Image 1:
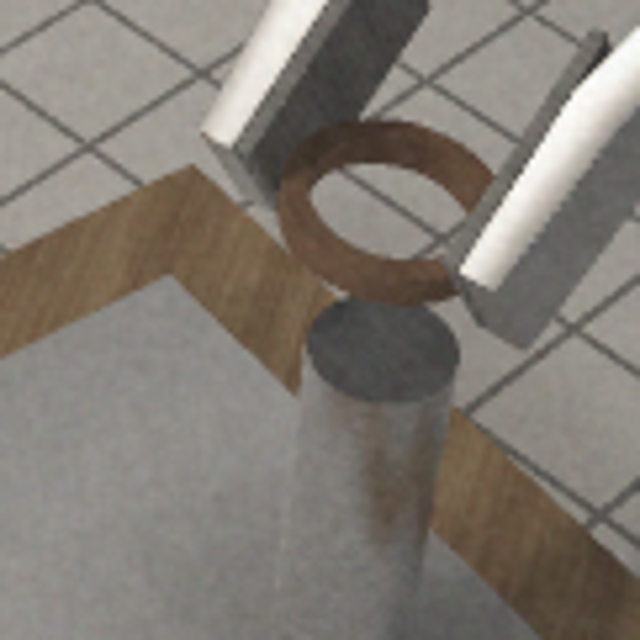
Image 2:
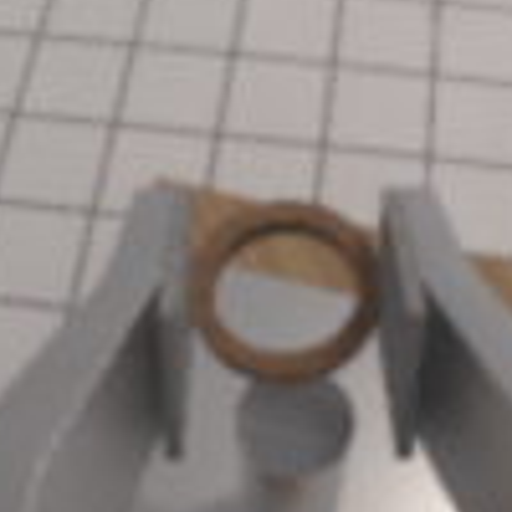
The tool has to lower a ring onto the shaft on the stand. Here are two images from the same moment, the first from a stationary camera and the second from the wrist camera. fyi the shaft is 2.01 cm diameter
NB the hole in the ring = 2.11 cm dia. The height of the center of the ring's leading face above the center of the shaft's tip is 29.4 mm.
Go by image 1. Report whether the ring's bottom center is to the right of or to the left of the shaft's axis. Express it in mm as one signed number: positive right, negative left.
-2
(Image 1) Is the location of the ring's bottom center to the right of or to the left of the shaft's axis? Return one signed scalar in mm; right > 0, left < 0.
-2
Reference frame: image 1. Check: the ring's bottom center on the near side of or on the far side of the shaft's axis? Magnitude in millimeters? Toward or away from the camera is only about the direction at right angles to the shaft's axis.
7 mm to the near side
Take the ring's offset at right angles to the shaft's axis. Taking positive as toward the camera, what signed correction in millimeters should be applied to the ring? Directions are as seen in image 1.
-7 mm
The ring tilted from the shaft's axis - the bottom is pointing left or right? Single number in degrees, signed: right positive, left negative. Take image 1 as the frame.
-5
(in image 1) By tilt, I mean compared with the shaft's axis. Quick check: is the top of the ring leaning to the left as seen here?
No.
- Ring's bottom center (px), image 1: (387, 224)
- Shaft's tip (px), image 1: (382, 347)
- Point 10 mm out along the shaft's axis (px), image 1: (391, 294)
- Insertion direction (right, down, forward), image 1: [-0.03, 0.71, 0.70]
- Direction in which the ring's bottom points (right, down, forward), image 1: [-0.11, 0.69, 0.71]
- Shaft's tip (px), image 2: (294, 420)
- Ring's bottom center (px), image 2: (286, 298)
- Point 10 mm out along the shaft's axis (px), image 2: (296, 396)
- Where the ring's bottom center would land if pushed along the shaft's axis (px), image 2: (282, 379)
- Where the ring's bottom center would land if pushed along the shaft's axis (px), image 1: (363, 387)
